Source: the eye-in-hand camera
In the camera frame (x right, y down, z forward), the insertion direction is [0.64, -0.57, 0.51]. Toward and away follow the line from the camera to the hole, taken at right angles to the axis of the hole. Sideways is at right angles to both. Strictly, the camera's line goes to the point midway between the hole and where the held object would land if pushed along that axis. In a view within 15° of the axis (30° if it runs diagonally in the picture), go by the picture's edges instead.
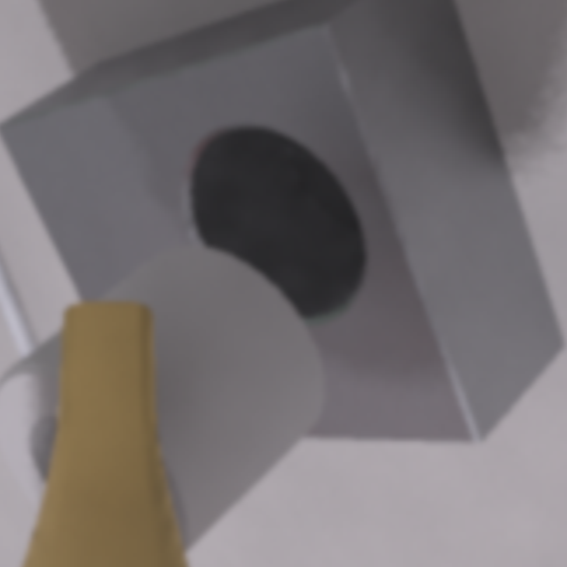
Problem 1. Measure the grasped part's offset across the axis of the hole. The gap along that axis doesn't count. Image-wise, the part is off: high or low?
Low

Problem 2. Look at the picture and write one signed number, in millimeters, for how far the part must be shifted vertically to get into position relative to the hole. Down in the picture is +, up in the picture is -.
-8 mm

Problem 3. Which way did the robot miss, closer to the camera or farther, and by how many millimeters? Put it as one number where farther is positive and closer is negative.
-6 mm
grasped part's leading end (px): (225, 349)
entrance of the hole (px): (269, 229)
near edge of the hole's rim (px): (329, 176)
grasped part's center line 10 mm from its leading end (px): (176, 393)
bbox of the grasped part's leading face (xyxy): [136, 245, 324, 445]
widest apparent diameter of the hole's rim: 211 px
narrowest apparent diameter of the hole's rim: 148 px
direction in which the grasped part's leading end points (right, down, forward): [0.64, -0.57, 0.51]
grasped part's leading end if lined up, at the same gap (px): (162, 317)
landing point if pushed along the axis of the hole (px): (331, 257)
